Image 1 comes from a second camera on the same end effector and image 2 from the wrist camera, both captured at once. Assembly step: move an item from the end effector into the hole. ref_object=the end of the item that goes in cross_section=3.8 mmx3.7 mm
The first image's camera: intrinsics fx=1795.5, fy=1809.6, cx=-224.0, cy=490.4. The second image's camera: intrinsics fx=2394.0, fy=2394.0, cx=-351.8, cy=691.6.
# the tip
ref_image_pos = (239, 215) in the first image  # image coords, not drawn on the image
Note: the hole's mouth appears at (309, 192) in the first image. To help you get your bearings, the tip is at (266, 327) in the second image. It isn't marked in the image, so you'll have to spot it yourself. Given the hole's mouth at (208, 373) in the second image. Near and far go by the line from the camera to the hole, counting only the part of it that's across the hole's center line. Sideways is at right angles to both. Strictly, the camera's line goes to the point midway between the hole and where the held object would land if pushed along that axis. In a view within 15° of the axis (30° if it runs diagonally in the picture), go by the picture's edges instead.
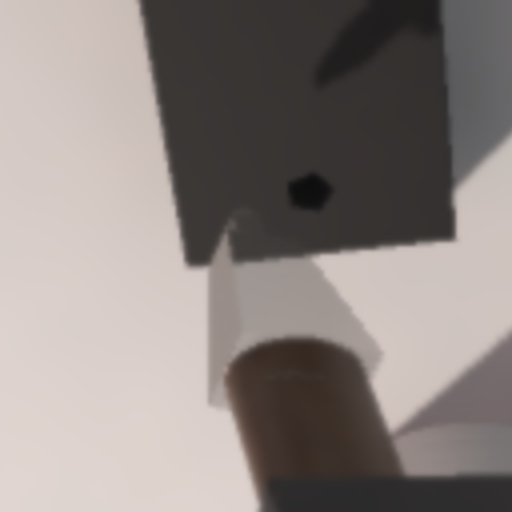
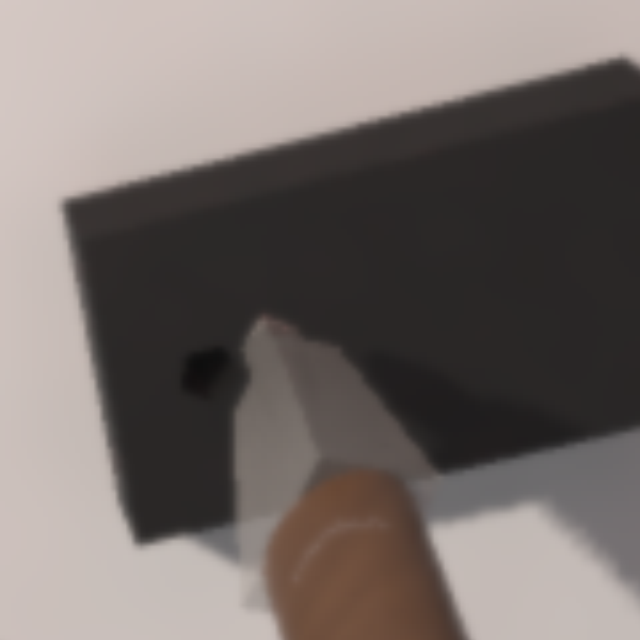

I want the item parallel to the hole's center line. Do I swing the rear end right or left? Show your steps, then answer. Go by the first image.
Tip at (239, 215)
30 mm back along its center line: (311, 427)
If it were straight, that would be at (222, 425)
The difference has a component of 88.6 px right
At about 12.83 px/mm, that's 88.6 / 12.83 = 6.9 mm
Its rear end leans asin(6.9 / 30) = 13° that way, so its tip points left
=> left
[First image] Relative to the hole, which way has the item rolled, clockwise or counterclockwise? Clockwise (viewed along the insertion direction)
clockwise
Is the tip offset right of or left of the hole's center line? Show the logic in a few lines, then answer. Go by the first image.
Tip at (239, 215), hole at (309, 192)
Gap along the axis ≈ 7.7 mm
Pushed straight in, it lands at (243, 170)
Its miss has a component of 67.5 px left
Scale that way ≈ 10.82 px/mm
Offset = 67.5 / 10.82 = 6.2 mm
=> left
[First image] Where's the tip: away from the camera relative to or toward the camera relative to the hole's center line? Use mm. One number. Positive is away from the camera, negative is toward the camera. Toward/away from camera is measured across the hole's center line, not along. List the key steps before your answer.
The first image: tip at (239, 215), hole at (309, 192)
The second image: tip at (266, 327), hole at (208, 373)
Let g be the gap along the axis, d the offset away from the first image's camera, and s the offset to the right in the first image
s ≈ -6.2 mm
In the first image it looks 2.0 mm out along the axis: 0.55 g + 0.84 d + 0.03 s = 2.0
In the second image it looks -0.9 mm out along the axis: 0.42 g - 0.39 d + 0.82 s = -0.9
Solving: g = 7.7 mm, d = -2.4 mm
=> -2.4
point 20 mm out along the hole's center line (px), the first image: (305, 319)
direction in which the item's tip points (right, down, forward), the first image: [0.00, -0.68, 0.74]
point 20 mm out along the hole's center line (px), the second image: (268, 485)
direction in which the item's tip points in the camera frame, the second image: [0.00, -0.68, 0.74]
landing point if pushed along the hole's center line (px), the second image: (243, 290)
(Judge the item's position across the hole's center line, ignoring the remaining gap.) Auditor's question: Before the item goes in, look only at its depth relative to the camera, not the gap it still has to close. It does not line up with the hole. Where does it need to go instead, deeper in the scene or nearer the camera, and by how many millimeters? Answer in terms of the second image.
Deeper in the scene, 4.4 mm
